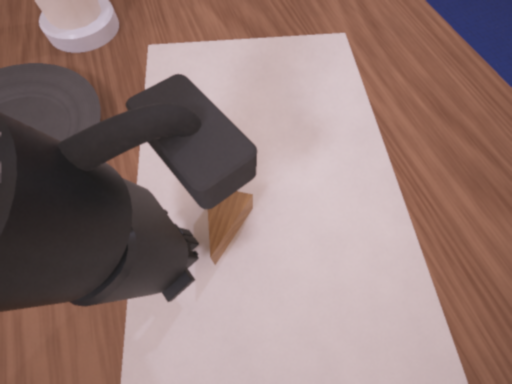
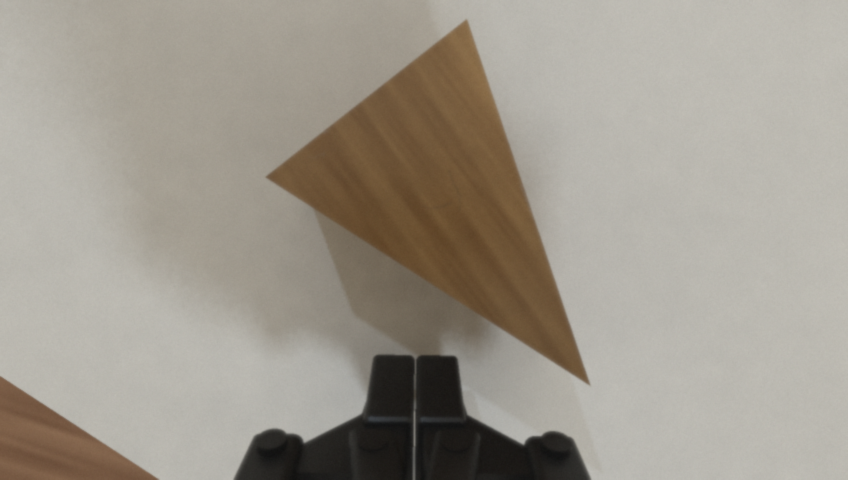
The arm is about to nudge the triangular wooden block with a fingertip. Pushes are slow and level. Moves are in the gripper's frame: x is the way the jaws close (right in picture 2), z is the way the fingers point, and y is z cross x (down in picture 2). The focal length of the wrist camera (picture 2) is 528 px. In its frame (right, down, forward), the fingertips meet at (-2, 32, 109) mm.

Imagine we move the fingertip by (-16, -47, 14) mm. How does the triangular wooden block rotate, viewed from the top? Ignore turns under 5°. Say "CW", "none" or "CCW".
CW

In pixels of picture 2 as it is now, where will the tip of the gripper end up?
(340, 153)

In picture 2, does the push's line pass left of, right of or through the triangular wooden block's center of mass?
Left of it
